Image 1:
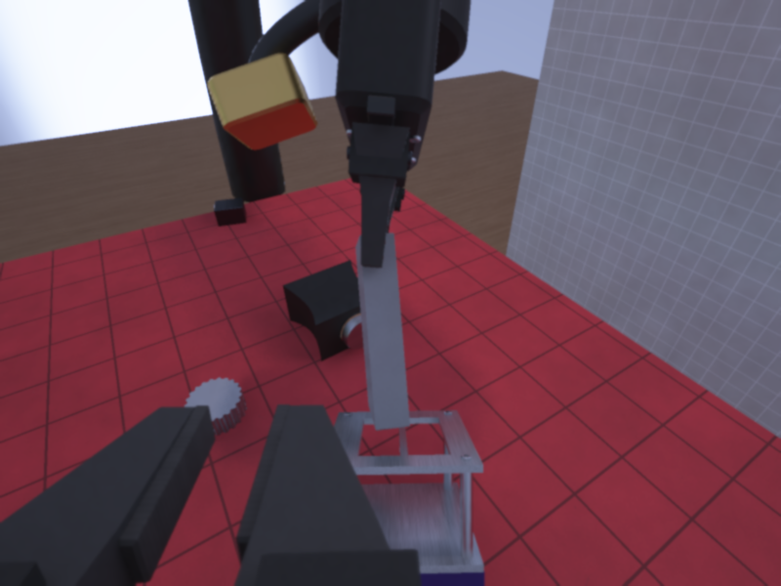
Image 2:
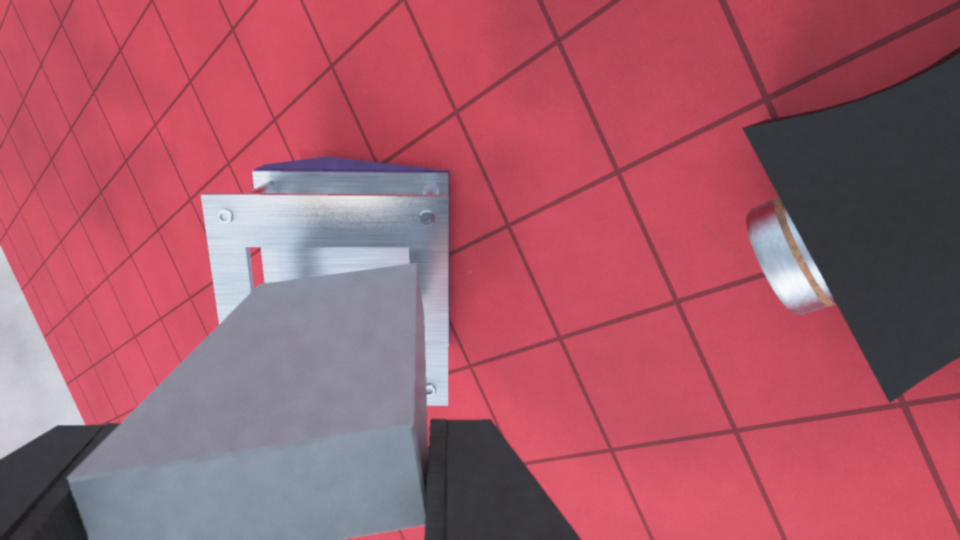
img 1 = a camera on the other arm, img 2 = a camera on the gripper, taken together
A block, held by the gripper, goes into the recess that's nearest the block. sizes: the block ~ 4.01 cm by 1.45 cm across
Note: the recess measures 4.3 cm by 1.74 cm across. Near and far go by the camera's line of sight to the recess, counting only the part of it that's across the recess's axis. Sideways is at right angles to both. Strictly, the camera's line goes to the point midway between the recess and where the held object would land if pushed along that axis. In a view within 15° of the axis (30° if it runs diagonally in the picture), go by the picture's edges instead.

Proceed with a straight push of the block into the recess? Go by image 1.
Not yet. Swing the block's back end 4° to the right and 3° toward the viewer, pivoting on its tip. Twist it 7° clockwise, as seen from its back end. Shift the block 3 mm to the left and 5 mm toward the viewer. Then slide it straight in.
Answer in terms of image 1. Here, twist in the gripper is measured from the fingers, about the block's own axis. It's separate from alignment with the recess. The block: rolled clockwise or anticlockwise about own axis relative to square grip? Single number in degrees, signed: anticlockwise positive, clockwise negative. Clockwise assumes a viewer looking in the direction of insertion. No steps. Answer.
7
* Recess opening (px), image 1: (380, 435)
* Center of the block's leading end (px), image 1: (387, 415)
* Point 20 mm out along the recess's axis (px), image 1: (379, 391)
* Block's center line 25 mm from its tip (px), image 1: (382, 361)
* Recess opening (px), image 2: (329, 278)
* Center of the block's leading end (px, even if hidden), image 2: (343, 299)
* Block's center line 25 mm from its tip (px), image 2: (329, 334)
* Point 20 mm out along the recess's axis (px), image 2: (312, 306)
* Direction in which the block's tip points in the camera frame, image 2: [-0.11, -0.25, 0.96]
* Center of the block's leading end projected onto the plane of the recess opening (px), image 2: (348, 289)
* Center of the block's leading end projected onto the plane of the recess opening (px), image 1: (387, 430)
